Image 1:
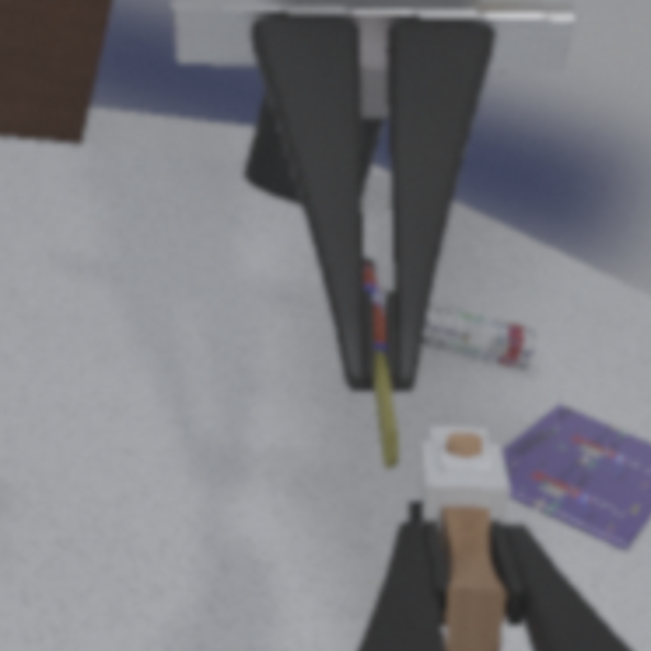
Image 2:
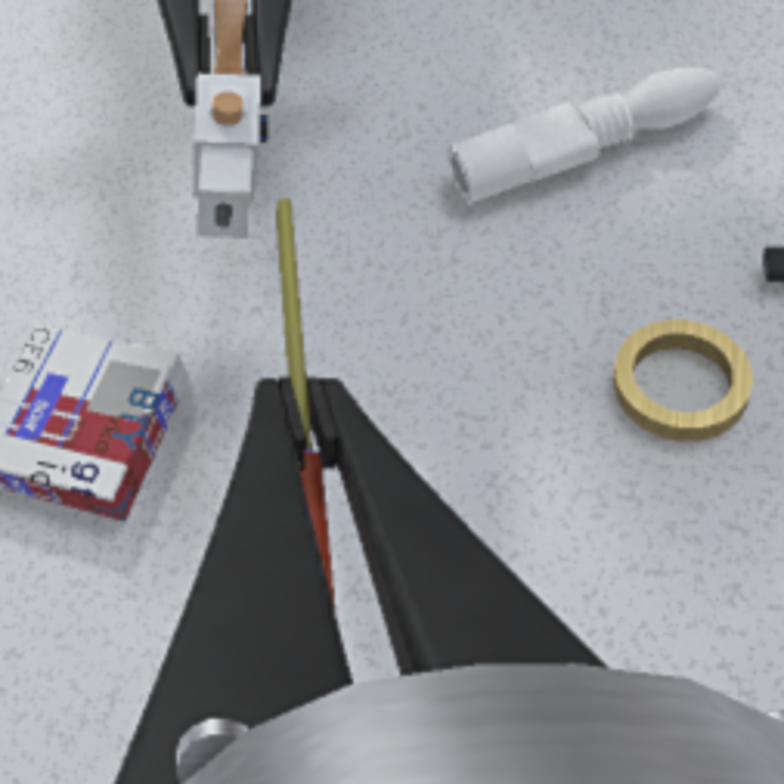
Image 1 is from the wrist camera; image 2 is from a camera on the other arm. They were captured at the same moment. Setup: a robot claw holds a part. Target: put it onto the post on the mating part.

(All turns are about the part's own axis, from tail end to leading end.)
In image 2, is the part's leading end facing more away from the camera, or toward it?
Toward
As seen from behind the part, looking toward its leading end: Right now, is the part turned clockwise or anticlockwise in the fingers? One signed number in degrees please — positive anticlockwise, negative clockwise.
0.0
